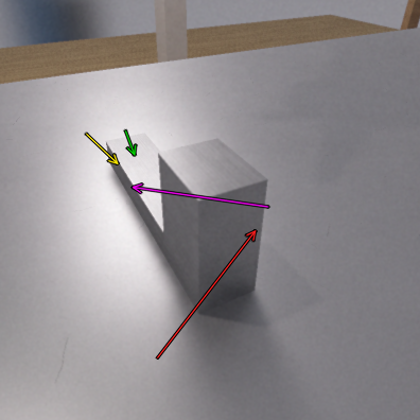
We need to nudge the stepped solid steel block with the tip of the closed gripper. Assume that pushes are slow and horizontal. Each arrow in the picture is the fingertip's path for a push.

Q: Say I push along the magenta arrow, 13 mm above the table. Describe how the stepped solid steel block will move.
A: It slides, and turns counterclockwise by about 25° (seen from above).

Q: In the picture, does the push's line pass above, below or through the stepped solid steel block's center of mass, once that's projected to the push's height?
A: Above it

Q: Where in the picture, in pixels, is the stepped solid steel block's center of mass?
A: [179, 203]

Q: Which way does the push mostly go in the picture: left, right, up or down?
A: left

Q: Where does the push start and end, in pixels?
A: From [268, 206] to [133, 187]
